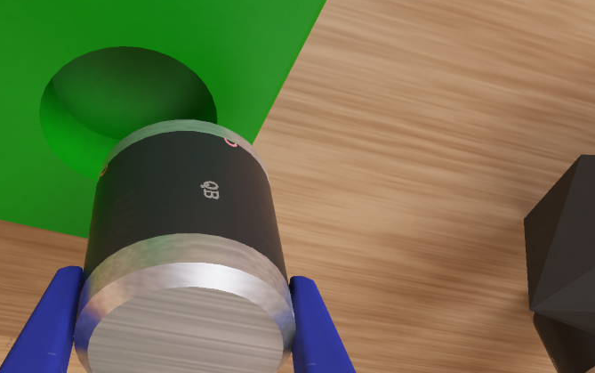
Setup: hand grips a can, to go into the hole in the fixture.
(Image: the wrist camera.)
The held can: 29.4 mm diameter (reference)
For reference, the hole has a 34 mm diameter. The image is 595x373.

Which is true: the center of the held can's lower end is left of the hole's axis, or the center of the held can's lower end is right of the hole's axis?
right

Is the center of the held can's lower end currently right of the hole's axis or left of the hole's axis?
right

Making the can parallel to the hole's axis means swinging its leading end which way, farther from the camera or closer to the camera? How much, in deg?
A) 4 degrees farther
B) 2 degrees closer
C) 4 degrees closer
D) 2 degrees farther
C

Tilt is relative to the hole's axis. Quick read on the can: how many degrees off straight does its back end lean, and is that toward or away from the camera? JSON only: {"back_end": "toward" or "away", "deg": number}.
{"back_end": "toward", "deg": 4}

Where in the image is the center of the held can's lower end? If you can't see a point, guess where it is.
(183, 182)

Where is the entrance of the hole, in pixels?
(129, 122)

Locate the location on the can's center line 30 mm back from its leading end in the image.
(185, 324)

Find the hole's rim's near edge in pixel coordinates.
(131, 46)

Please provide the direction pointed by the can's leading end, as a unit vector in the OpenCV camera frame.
[-0.06, -0.54, 0.84]

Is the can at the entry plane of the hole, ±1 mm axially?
no

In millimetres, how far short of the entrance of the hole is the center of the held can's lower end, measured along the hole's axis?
16.4 mm

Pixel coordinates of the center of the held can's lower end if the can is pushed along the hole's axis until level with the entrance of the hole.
(183, 125)

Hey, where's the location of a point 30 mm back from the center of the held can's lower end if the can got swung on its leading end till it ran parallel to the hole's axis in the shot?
(182, 332)
